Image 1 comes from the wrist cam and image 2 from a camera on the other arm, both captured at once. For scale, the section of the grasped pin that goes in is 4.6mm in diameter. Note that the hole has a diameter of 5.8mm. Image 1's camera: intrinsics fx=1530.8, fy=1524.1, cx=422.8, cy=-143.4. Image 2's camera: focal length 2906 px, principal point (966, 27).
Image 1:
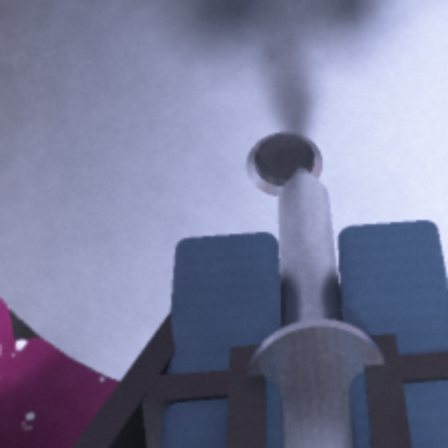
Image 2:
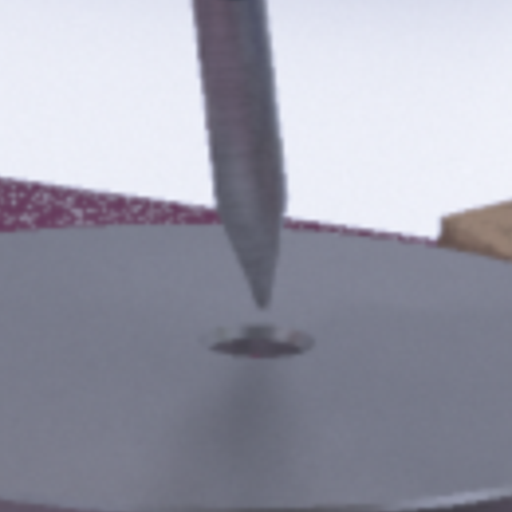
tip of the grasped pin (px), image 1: (301, 170)
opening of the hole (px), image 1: (284, 164)
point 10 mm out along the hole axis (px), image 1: (286, 226)
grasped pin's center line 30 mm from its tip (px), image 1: (312, 325)
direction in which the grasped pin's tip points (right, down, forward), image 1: [-0.11, -0.19, 0.98]
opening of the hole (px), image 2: (257, 340)
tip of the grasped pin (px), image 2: (264, 308)
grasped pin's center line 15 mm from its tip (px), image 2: (237, 76)
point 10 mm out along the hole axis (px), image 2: (267, 187)
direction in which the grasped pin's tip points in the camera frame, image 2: [0.08, 0.99, 0.13]
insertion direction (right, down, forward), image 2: [-0.10, 0.98, 0.17]
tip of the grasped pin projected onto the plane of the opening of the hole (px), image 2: (262, 334)
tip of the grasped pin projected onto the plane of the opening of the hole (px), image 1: (300, 160)
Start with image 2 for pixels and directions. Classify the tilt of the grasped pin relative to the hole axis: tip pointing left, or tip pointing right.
right
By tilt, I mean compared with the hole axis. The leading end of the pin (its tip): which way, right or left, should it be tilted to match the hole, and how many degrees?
Left, 10°
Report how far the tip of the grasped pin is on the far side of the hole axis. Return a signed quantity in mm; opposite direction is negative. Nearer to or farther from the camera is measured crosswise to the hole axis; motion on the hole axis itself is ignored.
2
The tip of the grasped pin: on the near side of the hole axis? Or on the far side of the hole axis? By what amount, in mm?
far side, 2 mm
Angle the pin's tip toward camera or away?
away
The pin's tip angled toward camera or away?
toward
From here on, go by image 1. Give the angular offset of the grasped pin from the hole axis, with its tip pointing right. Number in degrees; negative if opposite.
0
